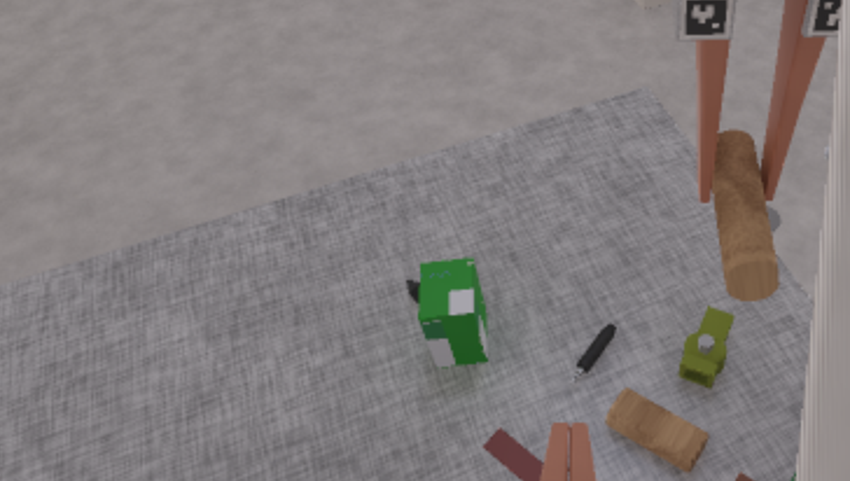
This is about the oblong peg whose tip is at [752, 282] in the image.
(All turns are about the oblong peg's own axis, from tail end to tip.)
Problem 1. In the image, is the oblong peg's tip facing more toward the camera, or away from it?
toward
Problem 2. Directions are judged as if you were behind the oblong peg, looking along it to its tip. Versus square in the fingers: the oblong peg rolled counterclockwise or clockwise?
clockwise
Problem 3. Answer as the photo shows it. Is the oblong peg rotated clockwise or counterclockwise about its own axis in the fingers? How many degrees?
counterclockwise, 11°
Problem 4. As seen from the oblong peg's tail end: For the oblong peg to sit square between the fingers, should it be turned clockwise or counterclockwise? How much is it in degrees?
counterclockwise, 11°
